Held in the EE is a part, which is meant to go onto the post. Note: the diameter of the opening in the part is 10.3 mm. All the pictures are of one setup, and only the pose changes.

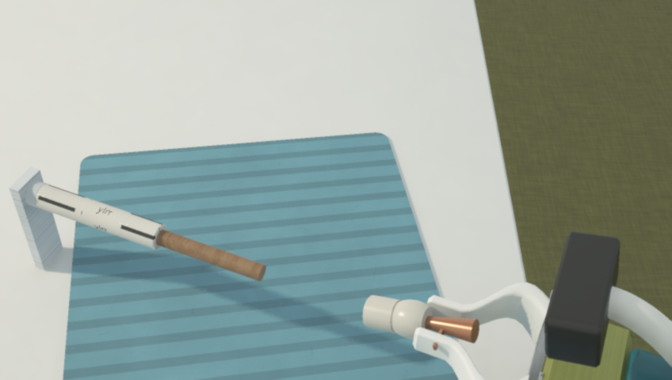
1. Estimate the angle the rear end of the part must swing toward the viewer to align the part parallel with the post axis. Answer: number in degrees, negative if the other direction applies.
-17

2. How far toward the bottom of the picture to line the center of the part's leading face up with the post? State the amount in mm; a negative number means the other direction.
-0.1

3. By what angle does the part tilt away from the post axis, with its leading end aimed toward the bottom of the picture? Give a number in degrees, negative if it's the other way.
+8

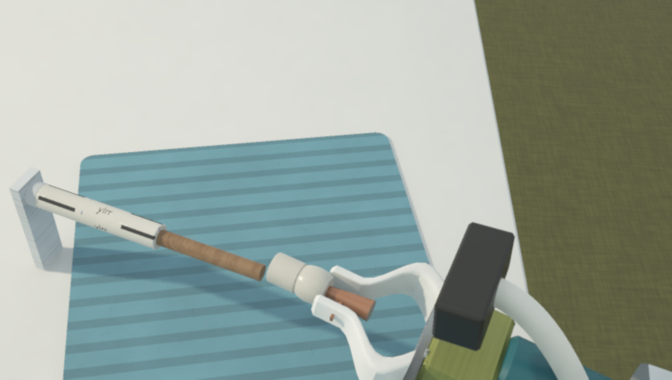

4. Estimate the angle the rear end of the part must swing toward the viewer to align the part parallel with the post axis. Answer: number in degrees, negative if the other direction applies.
0

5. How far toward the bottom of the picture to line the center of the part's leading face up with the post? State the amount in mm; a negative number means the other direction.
+5.4

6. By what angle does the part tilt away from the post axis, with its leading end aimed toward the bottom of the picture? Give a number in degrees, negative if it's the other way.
-5

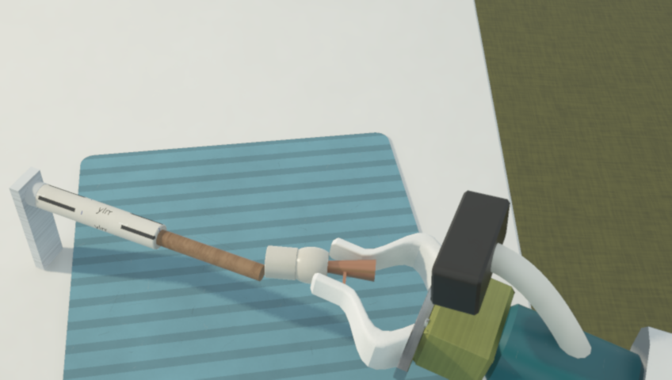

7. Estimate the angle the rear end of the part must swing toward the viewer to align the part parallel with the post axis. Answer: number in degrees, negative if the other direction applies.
+11

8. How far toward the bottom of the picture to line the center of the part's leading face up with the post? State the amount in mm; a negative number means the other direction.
+6.7

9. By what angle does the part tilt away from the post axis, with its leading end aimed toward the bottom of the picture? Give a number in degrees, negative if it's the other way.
+14

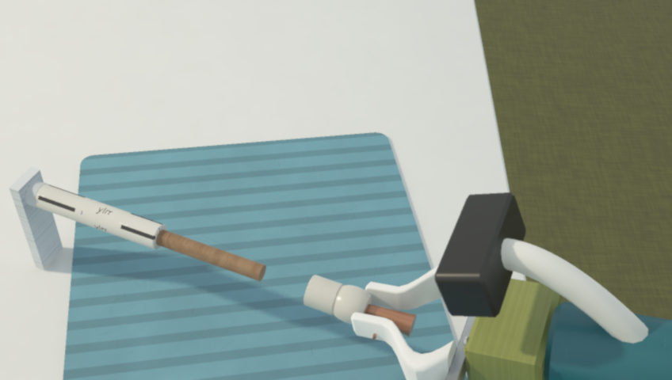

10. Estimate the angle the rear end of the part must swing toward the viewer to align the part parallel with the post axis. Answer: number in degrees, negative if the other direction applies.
0

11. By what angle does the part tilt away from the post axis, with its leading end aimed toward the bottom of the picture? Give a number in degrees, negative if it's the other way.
0

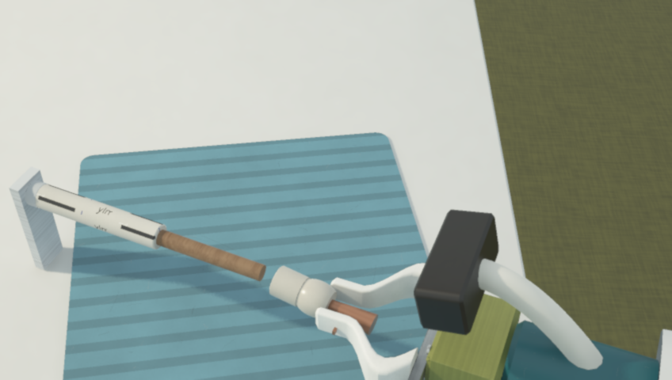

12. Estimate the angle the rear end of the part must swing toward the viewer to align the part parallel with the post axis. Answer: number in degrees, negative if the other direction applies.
0

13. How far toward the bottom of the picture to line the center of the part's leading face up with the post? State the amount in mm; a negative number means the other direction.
-0.9

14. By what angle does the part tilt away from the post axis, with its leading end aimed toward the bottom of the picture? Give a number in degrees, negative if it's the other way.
-5

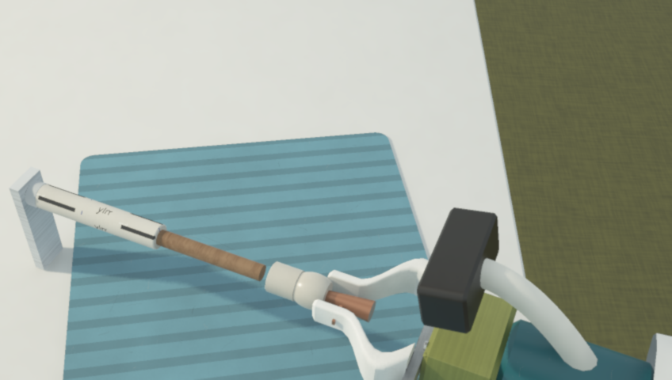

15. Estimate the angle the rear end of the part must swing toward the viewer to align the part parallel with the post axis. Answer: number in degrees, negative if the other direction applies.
0

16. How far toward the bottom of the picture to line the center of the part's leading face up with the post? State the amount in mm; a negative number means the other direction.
0.0

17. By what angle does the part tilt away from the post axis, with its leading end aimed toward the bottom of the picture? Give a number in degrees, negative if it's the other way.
0

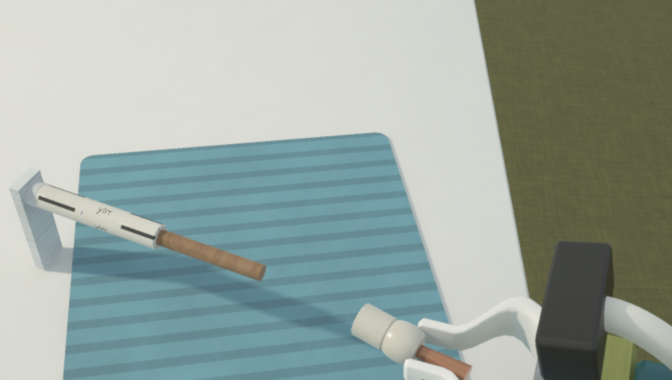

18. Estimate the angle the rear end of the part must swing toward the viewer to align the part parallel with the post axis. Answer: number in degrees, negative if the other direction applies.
-5

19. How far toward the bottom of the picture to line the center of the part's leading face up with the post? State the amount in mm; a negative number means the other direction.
-5.4

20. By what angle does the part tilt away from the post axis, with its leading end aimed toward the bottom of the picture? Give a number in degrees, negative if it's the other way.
-9

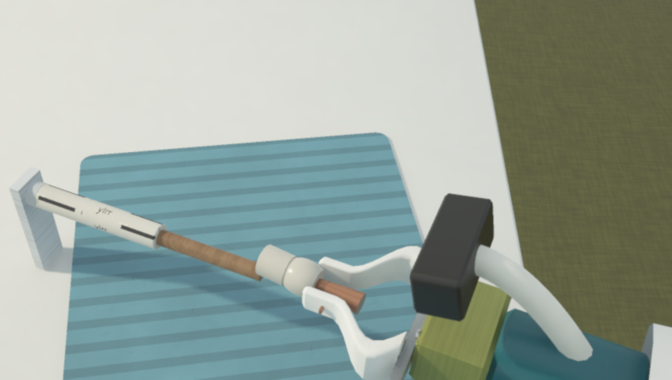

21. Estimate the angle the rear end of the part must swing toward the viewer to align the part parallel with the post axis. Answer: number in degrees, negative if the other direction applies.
-1

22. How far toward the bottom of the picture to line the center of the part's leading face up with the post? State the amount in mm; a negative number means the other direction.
+7.4

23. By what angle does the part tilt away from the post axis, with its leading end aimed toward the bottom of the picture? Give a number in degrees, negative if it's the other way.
-5
